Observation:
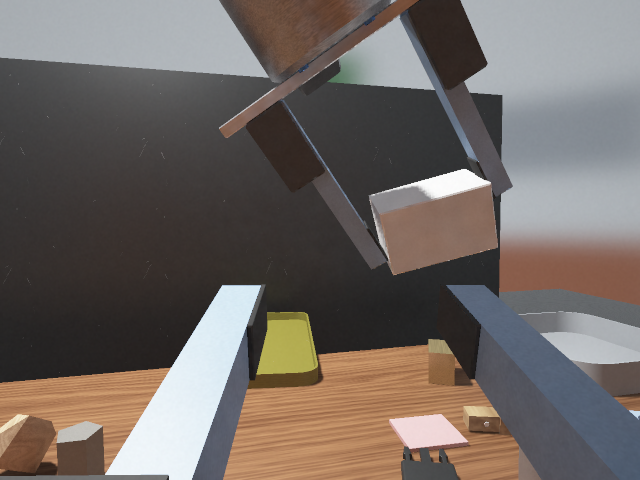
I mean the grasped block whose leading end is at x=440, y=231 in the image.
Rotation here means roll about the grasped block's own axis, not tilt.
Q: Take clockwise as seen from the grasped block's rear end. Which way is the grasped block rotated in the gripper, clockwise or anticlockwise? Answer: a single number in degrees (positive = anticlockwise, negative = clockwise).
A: 18
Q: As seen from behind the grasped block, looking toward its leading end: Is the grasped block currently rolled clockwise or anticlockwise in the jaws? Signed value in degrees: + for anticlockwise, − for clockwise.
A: 18
